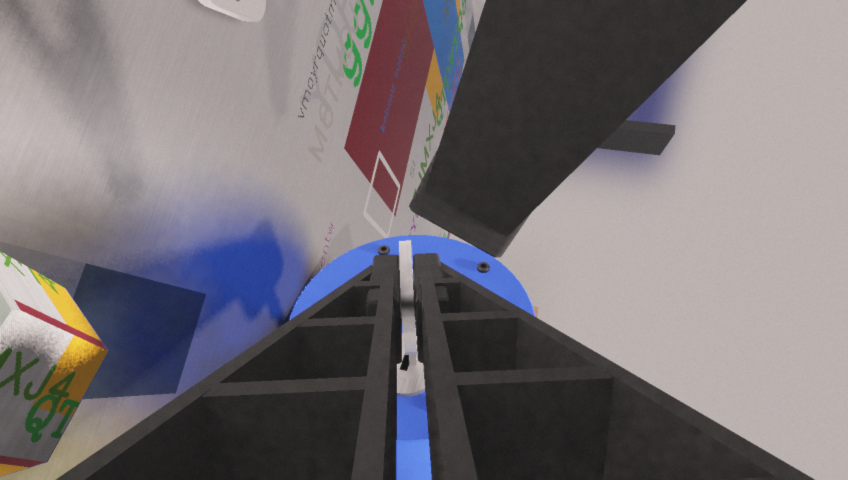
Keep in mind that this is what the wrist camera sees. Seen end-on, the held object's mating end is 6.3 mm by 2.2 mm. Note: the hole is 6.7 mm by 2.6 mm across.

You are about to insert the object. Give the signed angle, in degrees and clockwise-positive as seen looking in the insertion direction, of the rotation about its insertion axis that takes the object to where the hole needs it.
+18°
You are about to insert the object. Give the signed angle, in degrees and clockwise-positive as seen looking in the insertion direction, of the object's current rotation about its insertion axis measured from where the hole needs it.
-18°
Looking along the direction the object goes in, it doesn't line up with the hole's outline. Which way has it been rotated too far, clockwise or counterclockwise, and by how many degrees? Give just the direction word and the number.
counterclockwise 18
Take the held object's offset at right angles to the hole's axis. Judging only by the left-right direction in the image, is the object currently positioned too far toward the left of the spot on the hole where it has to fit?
No
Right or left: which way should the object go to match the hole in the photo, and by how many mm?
Left, 2.2 mm
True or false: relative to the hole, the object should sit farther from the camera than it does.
True
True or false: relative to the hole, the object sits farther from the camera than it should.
False
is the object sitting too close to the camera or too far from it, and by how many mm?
too close to the camera, 0.9 mm
